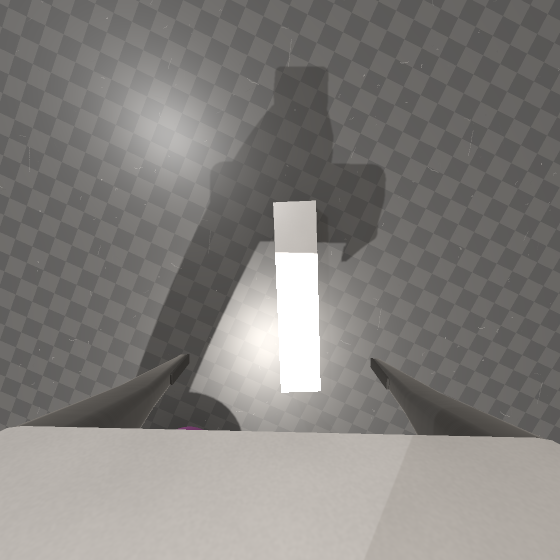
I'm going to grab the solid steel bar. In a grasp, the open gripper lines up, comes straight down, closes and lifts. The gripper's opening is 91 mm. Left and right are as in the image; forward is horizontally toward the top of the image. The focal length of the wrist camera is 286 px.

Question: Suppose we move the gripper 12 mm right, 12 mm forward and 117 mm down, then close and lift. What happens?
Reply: It's held firmly, and lifts cleanly.

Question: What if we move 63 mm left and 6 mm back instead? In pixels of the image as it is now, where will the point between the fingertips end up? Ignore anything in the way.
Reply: (156, 371)

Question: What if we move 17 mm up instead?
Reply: (279, 376)

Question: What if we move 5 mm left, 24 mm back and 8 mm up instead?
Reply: (269, 414)

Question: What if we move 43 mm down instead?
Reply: (280, 333)
